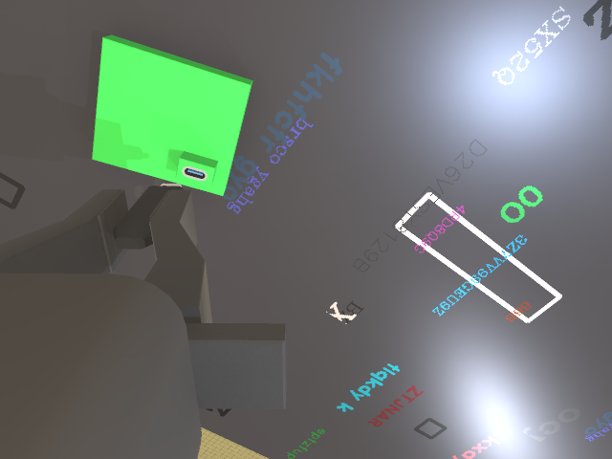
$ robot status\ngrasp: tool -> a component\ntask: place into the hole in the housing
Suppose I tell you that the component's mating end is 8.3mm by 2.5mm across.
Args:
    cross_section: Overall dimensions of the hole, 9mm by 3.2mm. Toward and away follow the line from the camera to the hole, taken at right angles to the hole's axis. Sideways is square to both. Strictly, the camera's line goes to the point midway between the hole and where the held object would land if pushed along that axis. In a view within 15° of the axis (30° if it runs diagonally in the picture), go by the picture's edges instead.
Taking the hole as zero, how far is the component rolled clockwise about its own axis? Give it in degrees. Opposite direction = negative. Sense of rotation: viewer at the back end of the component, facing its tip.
-17.1
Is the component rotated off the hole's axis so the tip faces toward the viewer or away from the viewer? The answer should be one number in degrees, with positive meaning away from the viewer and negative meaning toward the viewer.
1.5
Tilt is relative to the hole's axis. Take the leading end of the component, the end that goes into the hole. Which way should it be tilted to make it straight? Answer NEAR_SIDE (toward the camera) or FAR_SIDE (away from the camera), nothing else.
NEAR_SIDE
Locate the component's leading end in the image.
[171, 186]
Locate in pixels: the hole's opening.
[194, 173]
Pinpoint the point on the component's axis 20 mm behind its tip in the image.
[156, 206]
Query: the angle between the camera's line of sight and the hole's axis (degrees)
25.8
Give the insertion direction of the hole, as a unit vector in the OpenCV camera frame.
[0.00, -0.49, 0.87]
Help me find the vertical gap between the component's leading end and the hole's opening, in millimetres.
17.4
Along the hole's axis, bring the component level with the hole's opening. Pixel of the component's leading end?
[181, 170]
